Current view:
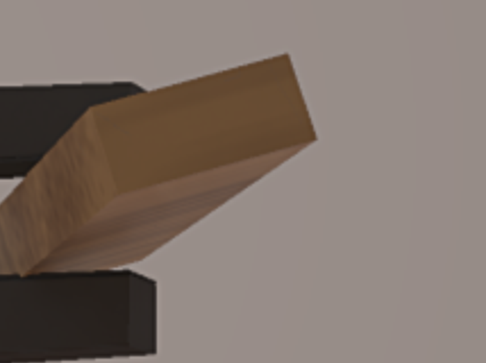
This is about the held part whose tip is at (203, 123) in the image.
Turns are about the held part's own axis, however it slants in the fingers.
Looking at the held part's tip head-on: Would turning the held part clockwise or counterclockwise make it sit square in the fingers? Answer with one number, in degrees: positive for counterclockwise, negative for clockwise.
-18.3
